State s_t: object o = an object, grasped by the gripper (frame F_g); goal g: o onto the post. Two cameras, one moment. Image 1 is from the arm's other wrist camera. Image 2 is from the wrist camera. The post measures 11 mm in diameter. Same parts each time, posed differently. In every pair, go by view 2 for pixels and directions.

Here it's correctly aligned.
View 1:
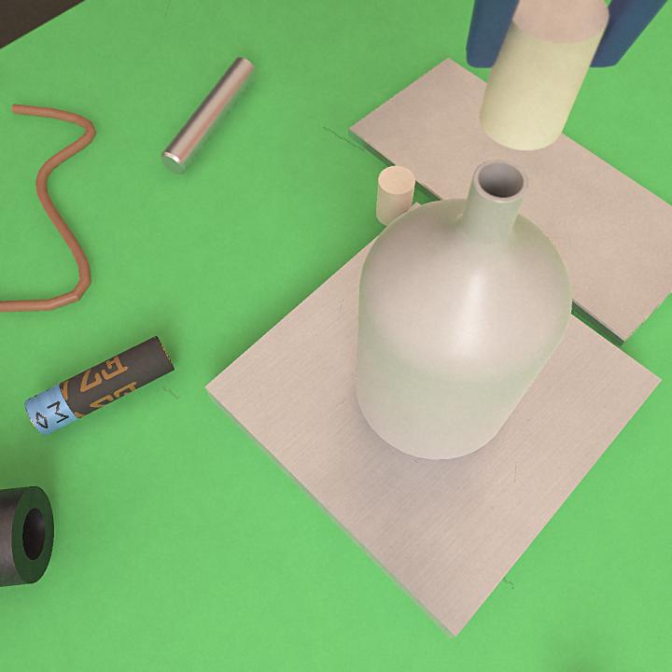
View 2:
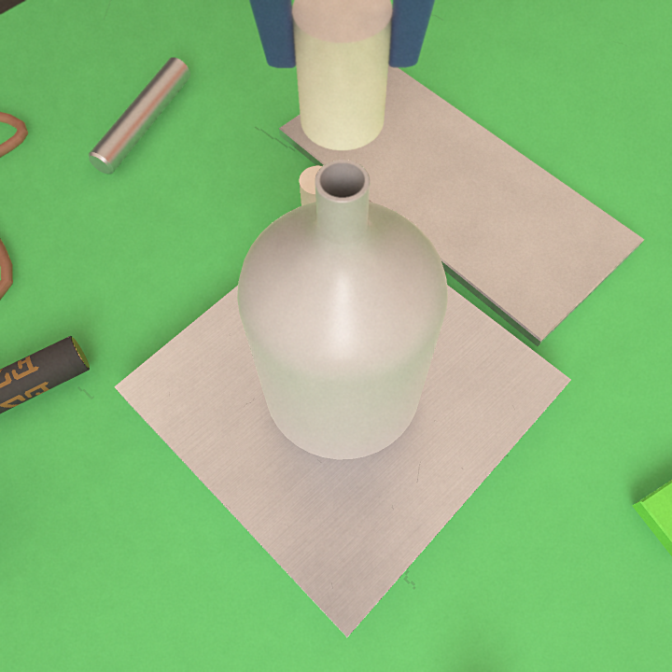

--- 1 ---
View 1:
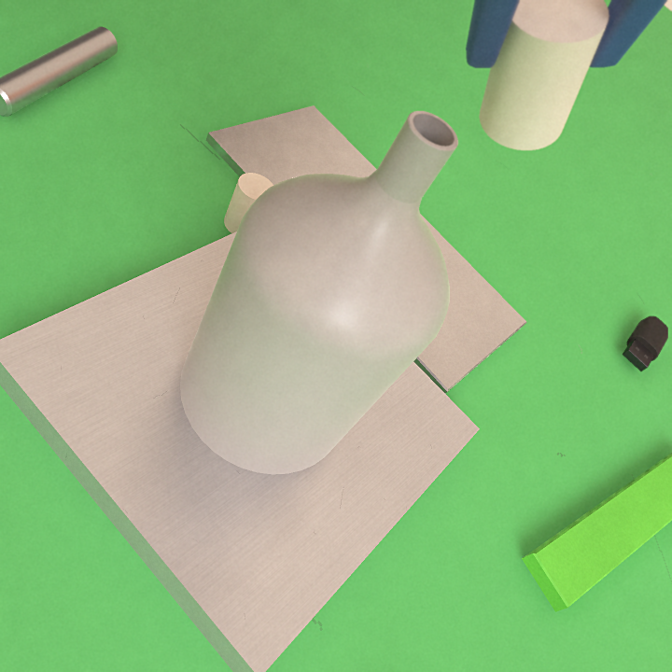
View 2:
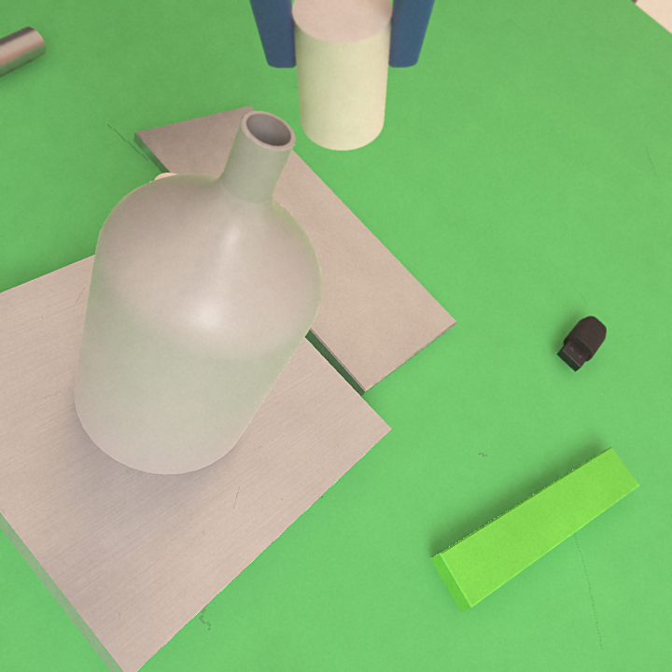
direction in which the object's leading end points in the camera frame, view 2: [0.01, 0.45, 0.89]
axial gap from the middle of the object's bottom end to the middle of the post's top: 11 mm
